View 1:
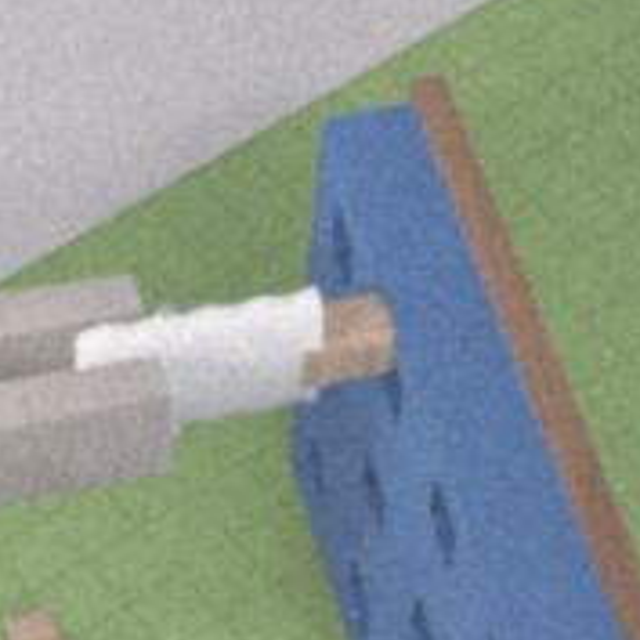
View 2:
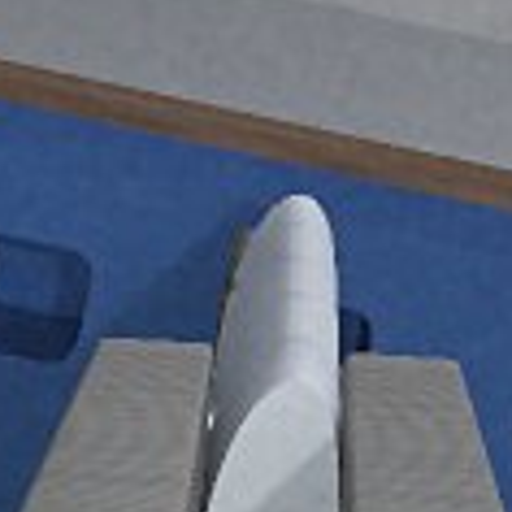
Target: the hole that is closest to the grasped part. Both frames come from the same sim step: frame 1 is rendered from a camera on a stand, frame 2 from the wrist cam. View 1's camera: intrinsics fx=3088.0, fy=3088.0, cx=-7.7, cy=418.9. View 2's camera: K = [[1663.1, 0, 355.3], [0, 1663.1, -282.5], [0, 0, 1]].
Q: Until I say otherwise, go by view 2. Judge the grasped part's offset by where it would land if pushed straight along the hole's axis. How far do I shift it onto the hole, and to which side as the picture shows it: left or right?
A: 2.9 mm to the right
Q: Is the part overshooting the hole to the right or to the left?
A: left
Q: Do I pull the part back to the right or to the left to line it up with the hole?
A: right
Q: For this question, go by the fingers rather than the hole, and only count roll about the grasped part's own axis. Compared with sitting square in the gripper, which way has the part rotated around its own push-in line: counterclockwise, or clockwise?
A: It has rotated clockwise, by 7 degrees.
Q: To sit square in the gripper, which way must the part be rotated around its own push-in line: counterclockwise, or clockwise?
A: It must be rotated counterclockwise, by 7 degrees.
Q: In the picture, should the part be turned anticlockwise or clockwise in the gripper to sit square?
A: anticlockwise
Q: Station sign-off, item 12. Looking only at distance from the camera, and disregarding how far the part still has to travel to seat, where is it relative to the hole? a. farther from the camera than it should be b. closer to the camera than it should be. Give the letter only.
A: b
